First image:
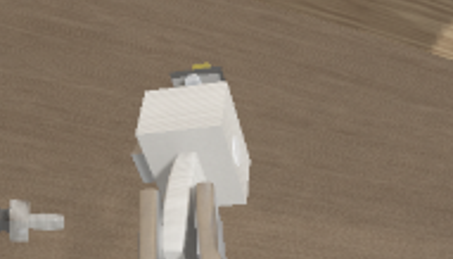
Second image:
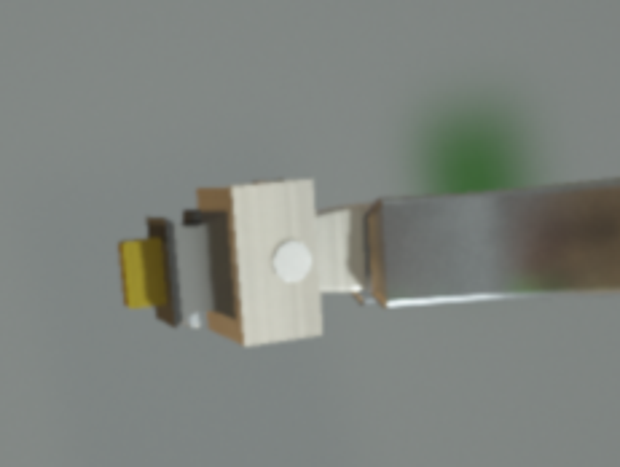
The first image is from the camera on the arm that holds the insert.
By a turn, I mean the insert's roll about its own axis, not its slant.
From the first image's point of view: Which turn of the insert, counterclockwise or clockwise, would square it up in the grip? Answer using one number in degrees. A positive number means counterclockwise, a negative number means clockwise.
-6
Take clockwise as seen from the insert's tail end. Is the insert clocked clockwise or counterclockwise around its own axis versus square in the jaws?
counterclockwise
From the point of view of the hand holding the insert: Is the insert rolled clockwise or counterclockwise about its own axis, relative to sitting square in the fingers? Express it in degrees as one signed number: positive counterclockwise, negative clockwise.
6
